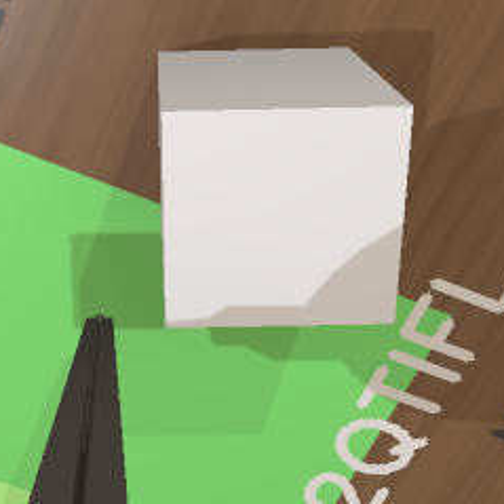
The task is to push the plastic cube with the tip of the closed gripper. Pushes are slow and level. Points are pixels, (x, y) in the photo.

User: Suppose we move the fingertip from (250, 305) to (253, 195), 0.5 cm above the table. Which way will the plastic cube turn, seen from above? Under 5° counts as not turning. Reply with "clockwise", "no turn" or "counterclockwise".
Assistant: no turn
